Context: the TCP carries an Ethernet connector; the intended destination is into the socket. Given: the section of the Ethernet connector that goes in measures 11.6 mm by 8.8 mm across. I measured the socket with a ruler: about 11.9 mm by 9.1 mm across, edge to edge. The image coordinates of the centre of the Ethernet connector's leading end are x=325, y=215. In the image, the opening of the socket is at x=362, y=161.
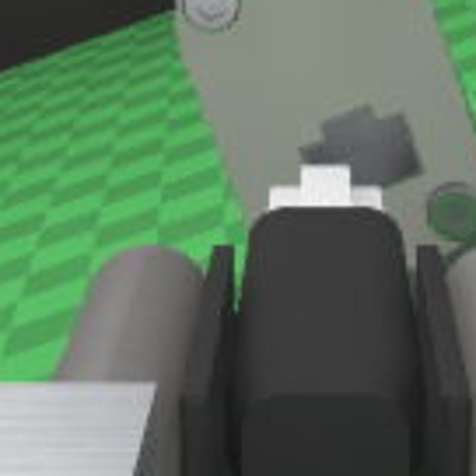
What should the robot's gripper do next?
Tilt the Ethernet connector's rear end 2.8° right, pivoting on its tip. Roll it 19.4° counterclockwise, as seen from its rear end. Move the Ethernet connector 5 mm right. Then slide it straight in.
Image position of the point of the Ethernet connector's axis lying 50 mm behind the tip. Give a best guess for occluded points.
x=325, y=430
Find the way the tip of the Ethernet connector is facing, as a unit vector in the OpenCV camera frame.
[0.00, -0.16, 0.99]
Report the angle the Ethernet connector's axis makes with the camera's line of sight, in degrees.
18.4°
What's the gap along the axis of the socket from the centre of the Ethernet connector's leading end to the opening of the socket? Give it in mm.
16 mm
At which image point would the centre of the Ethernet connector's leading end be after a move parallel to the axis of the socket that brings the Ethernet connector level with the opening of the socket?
x=318, y=171
